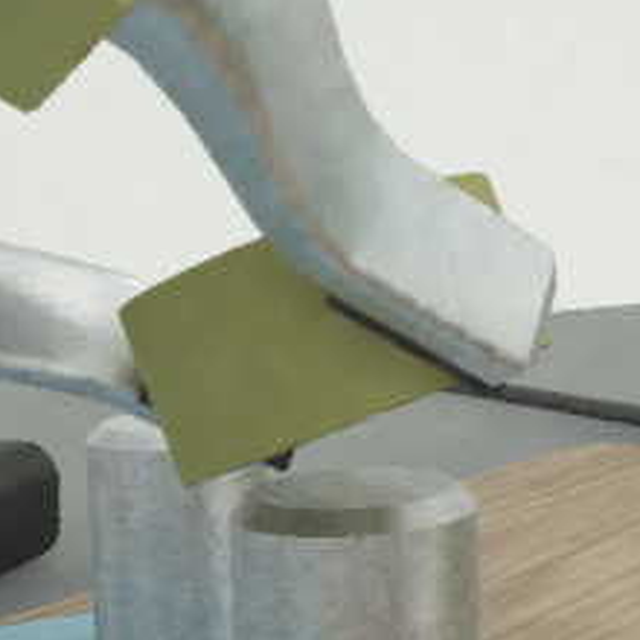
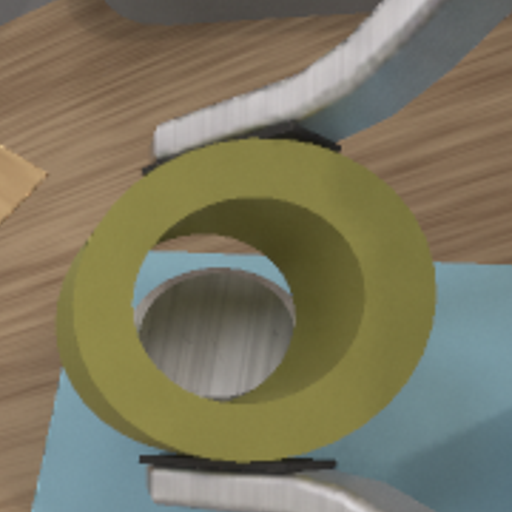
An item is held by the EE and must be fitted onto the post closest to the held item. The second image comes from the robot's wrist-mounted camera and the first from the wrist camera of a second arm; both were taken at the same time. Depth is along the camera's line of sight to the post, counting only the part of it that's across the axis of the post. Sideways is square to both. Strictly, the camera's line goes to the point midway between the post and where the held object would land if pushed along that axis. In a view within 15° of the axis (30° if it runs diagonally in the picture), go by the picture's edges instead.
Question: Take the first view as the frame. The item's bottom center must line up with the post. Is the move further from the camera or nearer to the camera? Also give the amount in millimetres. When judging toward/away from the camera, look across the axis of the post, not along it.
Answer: Nearer, 1.9 mm
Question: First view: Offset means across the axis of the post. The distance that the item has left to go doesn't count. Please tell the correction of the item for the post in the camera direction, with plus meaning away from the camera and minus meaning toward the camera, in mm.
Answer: -1.9 mm
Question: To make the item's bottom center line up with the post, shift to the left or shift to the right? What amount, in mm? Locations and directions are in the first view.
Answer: Left, 1.9 mm
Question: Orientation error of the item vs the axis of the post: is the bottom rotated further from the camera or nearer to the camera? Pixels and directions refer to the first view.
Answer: Nearer
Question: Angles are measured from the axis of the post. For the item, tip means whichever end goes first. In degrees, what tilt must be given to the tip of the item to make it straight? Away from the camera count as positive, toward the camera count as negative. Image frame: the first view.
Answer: +8°
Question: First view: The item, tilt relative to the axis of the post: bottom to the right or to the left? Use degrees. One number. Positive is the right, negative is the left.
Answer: 19
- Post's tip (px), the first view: (353, 486)
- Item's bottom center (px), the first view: (371, 414)
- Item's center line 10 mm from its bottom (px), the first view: (333, 317)
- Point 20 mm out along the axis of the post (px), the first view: (345, 274)
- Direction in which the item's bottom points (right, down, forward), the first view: [0.36, 0.93, -0.03]
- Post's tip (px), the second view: (213, 333)
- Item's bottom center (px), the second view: (196, 320)
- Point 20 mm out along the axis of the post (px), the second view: (231, 270)
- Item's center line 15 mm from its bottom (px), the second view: (237, 303)
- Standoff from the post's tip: 6.5 mm
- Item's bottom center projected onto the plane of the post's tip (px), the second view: (192, 338)
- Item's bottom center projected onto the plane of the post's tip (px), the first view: (373, 482)
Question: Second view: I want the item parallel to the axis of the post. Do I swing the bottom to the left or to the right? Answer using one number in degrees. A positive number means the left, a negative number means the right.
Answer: -15
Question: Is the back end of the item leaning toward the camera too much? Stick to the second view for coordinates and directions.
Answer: Yes
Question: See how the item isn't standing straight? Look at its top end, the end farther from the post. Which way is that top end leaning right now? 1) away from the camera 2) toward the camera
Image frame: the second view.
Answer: 2
